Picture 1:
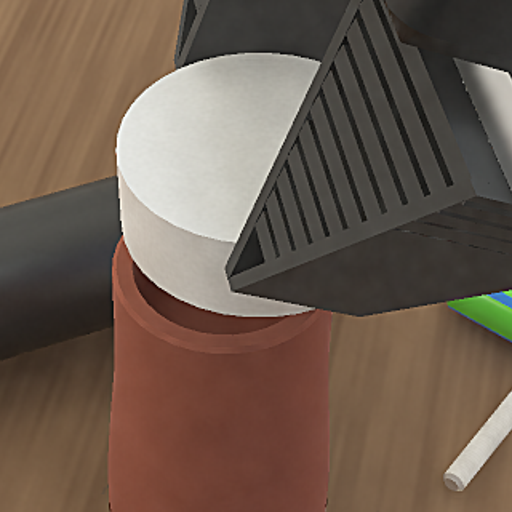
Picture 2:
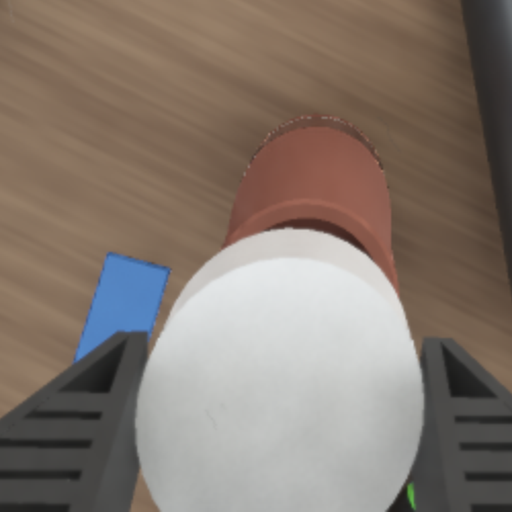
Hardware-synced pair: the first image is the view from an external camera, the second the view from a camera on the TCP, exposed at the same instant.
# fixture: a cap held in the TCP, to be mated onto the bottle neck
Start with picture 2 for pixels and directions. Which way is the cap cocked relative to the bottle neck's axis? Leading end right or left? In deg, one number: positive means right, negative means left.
-2
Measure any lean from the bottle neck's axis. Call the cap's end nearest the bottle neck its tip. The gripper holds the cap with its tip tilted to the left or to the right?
The tip is tilted to the left.
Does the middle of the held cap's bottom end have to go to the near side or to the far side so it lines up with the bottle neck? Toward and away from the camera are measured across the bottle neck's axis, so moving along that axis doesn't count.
near side
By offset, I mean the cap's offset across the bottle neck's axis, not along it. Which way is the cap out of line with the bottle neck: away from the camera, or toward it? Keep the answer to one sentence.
It is out of line away from the camera.
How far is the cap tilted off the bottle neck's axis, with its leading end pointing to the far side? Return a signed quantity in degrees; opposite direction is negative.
1
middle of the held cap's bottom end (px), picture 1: (258, 217)
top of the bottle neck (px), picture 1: (224, 264)
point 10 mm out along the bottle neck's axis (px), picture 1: (225, 210)
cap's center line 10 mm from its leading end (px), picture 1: (259, 158)
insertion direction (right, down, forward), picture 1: [0.00, 0.69, 0.73]
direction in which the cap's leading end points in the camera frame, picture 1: [0.02, 0.71, 0.71]
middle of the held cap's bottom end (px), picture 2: (286, 360)
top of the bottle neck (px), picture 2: (303, 300)
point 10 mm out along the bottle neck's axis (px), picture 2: (299, 331)
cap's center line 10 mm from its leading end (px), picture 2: (283, 398)
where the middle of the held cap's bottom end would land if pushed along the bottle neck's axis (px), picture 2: (290, 328)
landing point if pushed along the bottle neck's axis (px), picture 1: (255, 269)
